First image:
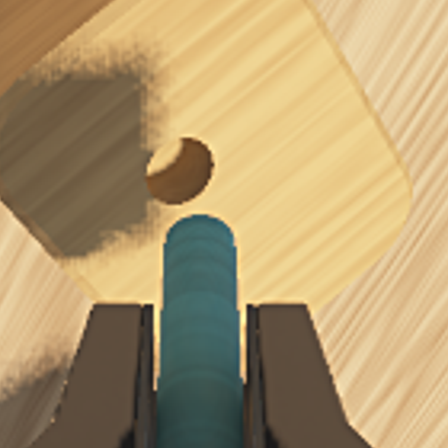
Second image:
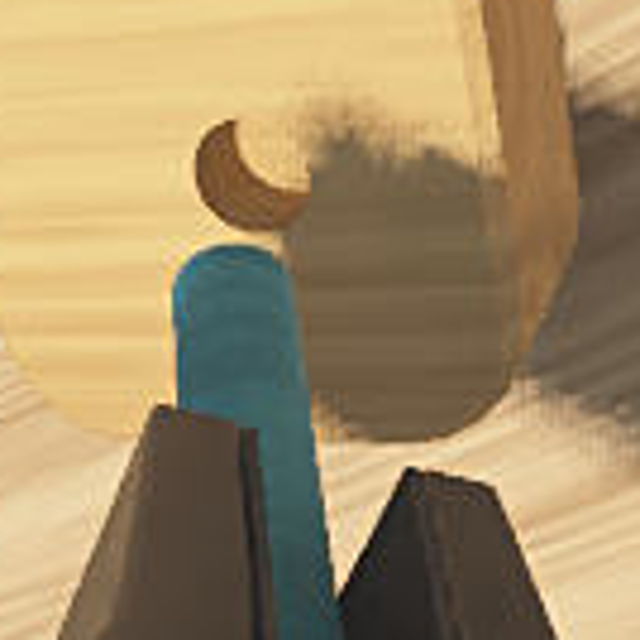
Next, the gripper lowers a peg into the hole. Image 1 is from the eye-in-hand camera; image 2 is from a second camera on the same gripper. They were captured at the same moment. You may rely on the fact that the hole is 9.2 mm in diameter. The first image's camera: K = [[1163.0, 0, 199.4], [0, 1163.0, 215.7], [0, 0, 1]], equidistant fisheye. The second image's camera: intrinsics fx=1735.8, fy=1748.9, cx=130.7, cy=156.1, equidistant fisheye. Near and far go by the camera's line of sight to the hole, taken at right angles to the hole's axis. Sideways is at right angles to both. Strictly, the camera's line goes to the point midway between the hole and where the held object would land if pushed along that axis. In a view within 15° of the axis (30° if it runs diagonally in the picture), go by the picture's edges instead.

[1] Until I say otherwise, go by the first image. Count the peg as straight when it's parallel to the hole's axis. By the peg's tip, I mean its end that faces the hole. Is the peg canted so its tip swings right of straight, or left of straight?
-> Right

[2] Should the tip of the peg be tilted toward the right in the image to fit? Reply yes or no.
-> no

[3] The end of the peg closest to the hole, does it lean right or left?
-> It leans right.

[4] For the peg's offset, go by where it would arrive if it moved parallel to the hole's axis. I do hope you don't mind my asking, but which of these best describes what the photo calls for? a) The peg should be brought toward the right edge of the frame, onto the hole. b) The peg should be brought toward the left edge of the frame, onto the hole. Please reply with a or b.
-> a

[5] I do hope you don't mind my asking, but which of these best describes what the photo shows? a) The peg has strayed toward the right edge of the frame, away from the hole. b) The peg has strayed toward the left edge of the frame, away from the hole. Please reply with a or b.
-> b

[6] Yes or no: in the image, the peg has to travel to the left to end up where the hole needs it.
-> No
